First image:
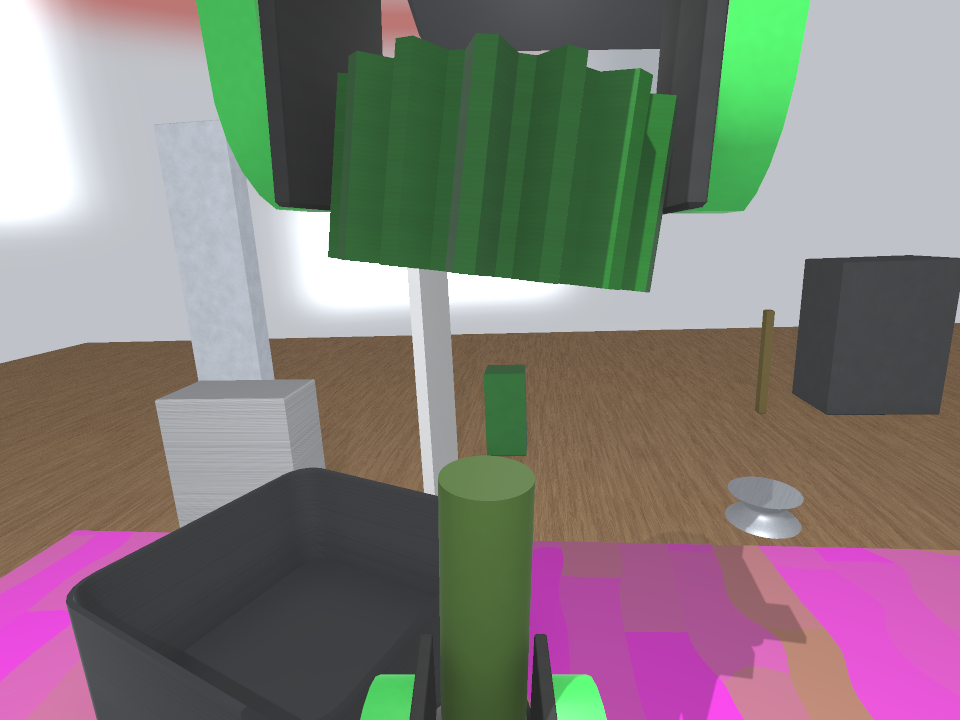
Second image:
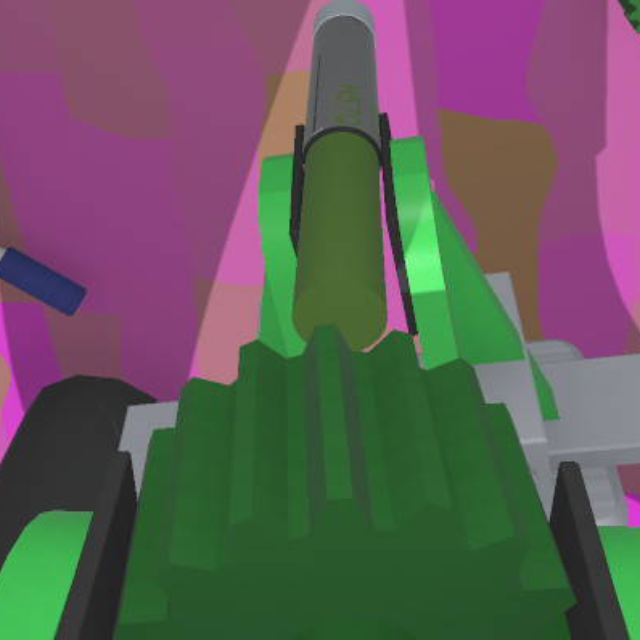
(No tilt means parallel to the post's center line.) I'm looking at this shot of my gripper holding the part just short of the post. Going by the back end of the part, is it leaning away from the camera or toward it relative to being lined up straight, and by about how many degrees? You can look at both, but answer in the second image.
Toward the camera, 5°

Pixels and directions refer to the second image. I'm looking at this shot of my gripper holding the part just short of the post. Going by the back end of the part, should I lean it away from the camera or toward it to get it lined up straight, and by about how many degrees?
Away from the camera, 5°

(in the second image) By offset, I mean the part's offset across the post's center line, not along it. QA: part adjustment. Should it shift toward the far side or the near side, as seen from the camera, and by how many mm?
Far side, 2 mm

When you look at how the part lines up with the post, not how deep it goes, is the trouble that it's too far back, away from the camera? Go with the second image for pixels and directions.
No

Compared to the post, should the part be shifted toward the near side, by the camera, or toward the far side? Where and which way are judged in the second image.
Toward the far side, 2 mm.

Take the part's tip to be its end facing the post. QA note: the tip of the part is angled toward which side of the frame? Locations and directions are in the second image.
Left

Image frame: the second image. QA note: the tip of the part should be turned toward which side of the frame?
Right

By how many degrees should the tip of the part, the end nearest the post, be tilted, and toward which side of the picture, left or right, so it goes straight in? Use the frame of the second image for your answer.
5° to the right
